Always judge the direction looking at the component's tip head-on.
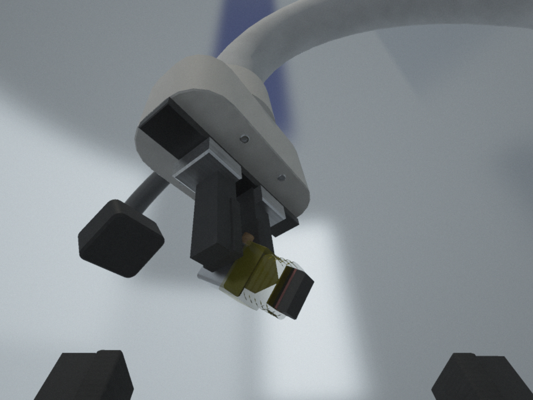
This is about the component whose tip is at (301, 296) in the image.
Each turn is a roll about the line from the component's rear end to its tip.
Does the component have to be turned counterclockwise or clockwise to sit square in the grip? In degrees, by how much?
counterclockwise, 5°

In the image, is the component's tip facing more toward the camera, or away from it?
toward
